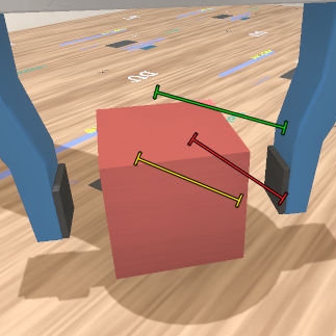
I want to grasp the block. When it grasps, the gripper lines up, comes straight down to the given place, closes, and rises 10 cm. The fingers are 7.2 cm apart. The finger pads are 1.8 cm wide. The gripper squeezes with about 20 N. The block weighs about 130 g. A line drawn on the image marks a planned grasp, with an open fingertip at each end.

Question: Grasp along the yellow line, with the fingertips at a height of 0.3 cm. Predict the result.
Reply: A finger catches its edge, and pushes it aside.
